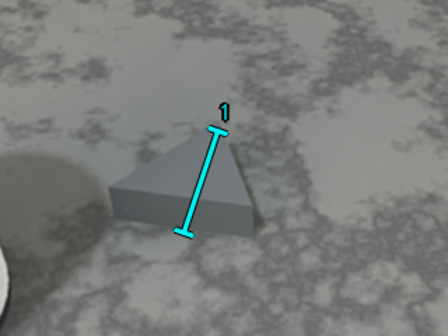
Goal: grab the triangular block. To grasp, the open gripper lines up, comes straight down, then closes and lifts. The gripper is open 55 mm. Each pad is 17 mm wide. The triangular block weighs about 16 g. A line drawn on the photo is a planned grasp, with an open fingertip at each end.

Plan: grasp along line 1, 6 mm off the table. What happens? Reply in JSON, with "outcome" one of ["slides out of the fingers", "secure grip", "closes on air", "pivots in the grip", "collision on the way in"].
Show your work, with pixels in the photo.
Open fingertips: (183, 232) and (217, 131)
Way in: clear.
The fingers overlap it by 10 mm from their tips.
Width at the pads: 42 mm
Once gripped, the pads press on it head-on.
Weight: about 16 g
Center of mass: (195, 185), 6 mm horizontally from the middle of where it's gripped
The pads can hold that.
Answer: {"outcome": "secure grip"}
